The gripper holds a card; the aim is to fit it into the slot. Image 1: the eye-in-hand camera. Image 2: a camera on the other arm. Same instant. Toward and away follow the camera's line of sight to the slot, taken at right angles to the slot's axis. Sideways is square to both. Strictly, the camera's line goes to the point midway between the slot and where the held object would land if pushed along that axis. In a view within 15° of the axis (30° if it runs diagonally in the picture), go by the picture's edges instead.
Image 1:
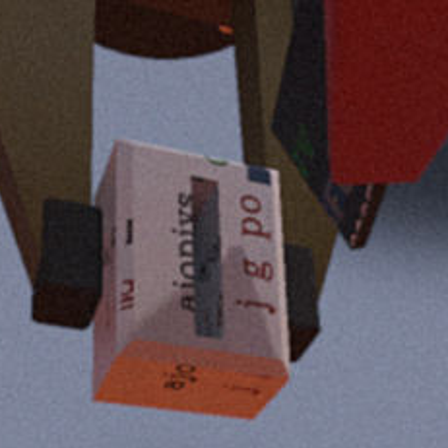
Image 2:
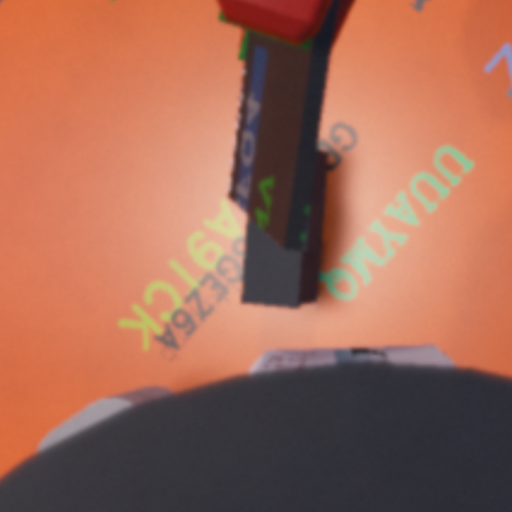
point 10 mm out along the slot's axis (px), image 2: (350, 272)
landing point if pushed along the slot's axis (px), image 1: (270, 252)
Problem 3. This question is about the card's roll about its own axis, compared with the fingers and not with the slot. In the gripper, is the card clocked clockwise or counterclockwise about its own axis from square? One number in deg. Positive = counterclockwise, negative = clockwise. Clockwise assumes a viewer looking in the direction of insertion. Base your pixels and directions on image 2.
20.8
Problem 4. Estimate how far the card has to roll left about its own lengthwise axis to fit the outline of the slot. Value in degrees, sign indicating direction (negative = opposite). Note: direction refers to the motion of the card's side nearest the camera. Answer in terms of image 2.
19.6
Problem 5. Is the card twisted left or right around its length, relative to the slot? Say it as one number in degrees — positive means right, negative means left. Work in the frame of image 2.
19.6
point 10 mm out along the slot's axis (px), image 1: (231, 215)
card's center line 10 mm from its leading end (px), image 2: (273, 134)
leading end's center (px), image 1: (315, 187)
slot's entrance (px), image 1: (207, 255)
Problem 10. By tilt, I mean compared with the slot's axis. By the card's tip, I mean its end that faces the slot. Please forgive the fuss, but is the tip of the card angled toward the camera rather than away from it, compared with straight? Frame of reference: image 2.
No
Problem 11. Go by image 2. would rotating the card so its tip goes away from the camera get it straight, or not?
no
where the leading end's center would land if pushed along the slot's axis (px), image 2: (267, 363)
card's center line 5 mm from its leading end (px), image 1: (324, 156)
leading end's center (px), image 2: (262, 222)
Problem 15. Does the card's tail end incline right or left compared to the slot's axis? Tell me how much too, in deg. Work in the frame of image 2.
10.1° right
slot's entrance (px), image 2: (353, 358)
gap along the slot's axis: 15.9 mm
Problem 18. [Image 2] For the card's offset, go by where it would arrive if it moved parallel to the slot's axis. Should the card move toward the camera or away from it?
away
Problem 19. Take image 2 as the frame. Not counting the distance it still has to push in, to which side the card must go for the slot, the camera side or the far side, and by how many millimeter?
To the far side, 2.2 mm.
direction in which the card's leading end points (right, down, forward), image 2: [-0.16, 0.94, 0.31]
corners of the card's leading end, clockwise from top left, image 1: (269, 129), (283, 127), (365, 248), (351, 251)
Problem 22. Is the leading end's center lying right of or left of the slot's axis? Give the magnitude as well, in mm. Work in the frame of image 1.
7.4 mm right
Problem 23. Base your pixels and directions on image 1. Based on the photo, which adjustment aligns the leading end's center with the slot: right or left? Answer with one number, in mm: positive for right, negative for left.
-7.4
